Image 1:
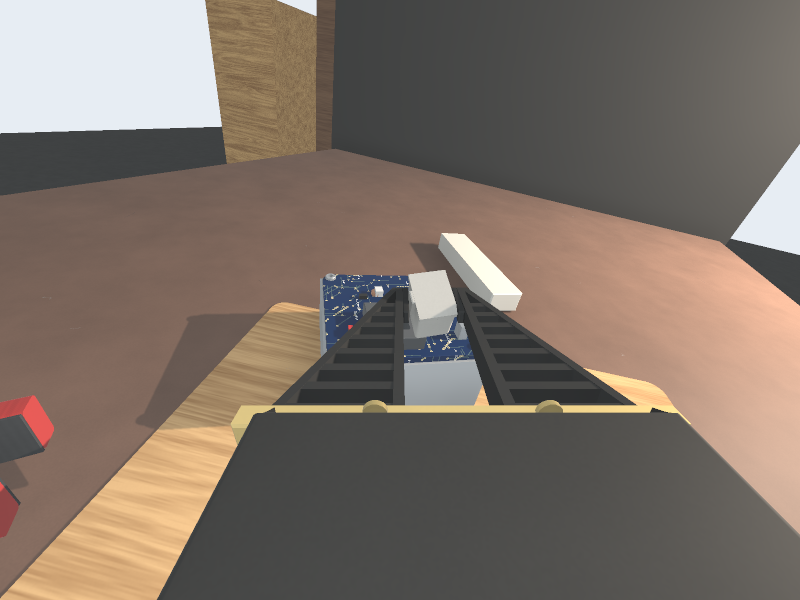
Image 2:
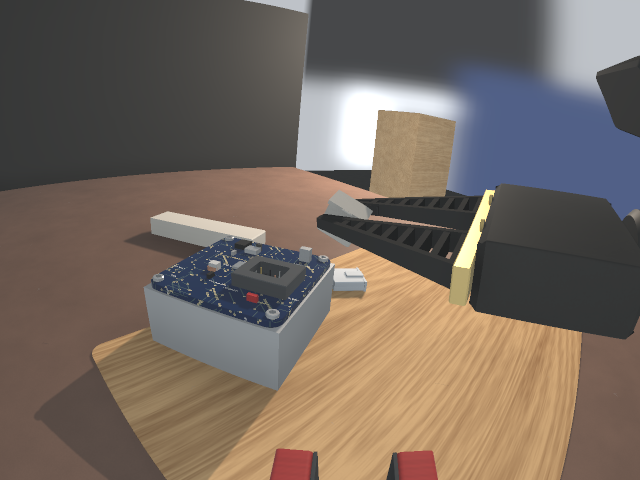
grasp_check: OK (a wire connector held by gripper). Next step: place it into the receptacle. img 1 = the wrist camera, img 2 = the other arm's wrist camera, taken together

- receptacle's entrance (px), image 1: (393, 318)
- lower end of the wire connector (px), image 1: (427, 316)
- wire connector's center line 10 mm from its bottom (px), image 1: (430, 304)
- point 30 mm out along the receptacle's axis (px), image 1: (401, 271)
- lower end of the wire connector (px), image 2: (336, 232)
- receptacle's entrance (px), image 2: (269, 269)
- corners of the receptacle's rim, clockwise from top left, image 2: (248, 270), (260, 261), (290, 268), (279, 278)
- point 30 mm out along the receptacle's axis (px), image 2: (271, 218)
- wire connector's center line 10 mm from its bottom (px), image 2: (345, 217)
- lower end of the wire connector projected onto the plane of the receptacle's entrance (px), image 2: (331, 280)
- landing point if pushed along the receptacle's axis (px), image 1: (416, 364)
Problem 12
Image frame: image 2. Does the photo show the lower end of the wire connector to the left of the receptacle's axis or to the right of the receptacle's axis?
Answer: right
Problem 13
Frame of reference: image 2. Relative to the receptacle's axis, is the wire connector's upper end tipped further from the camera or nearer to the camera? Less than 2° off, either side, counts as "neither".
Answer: nearer
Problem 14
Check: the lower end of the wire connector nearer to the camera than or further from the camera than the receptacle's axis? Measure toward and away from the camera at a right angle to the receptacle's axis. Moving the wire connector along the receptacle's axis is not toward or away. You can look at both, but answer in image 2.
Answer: nearer
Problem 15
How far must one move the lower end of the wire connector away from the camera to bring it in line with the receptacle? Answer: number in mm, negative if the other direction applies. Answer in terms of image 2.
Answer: 9.1
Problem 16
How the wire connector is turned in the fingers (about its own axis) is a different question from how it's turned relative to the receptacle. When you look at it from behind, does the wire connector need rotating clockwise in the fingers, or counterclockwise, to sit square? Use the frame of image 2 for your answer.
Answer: clockwise
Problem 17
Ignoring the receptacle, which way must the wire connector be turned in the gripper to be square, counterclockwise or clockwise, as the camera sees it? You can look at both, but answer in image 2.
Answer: It must be turned clockwise in the gripper.
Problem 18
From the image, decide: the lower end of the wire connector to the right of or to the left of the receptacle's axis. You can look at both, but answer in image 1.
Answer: right
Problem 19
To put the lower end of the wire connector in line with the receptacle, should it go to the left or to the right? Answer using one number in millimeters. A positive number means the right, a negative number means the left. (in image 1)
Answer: -15.6
